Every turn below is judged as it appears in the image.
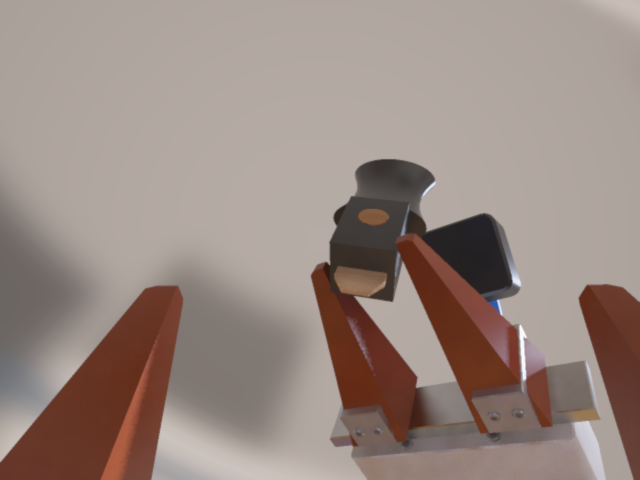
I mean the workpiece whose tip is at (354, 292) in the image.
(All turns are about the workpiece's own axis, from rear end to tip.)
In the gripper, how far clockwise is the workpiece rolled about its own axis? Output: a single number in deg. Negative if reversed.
30
